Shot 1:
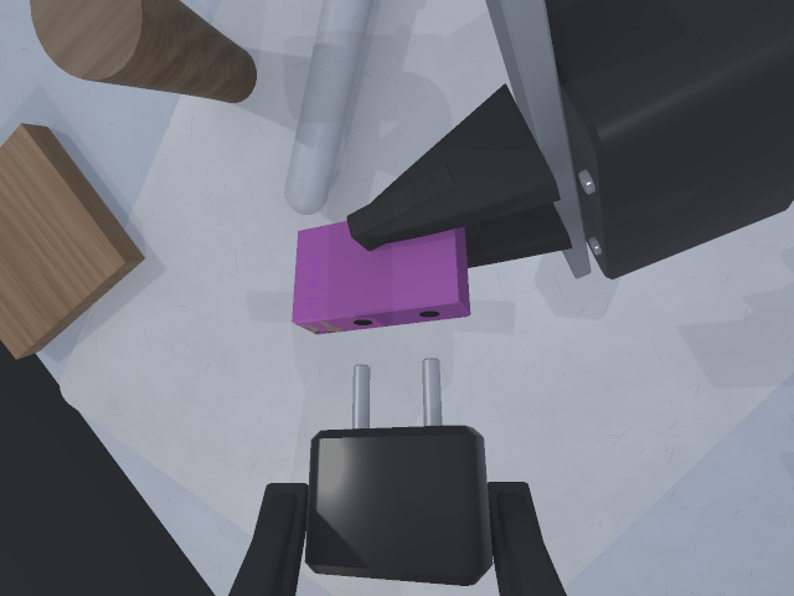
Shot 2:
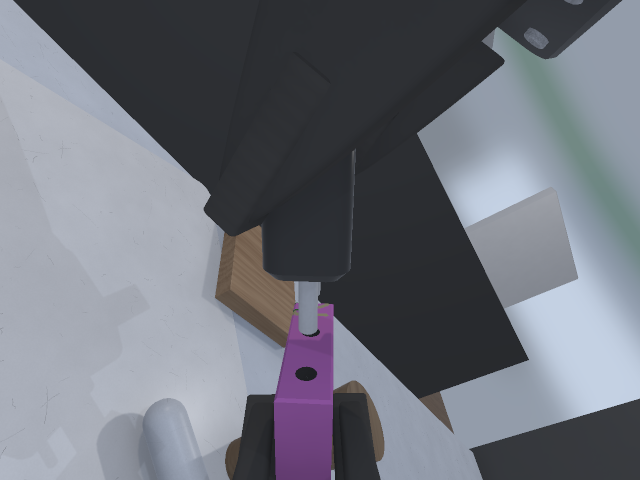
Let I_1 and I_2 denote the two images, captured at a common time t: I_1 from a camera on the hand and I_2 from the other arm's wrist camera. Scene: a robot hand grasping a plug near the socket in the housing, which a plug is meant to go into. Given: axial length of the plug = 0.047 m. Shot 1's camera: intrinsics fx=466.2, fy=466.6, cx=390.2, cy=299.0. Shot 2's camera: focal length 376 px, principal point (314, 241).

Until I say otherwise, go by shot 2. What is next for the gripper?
It's lined up and straight, so slide it straight in.
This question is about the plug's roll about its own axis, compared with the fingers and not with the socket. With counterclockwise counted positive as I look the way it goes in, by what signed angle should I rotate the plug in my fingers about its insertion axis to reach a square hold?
-20°
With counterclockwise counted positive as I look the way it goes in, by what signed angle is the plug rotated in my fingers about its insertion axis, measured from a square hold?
20°
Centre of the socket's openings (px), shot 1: (395, 318)
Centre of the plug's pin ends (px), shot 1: (395, 362)
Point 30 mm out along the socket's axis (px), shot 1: (396, 435)
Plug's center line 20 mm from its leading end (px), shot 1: (396, 443)
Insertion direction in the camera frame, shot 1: [-0.01, -0.94, 0.34]
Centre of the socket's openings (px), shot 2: (308, 350)
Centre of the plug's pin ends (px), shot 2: (310, 311)
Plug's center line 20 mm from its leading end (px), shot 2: (311, 237)
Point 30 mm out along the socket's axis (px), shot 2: (309, 245)
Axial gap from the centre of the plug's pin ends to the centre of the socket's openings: 11.9 mm
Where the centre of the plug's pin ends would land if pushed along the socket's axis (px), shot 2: (310, 350)
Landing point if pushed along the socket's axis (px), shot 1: (394, 318)
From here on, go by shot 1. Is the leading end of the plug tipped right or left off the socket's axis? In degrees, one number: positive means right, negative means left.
0
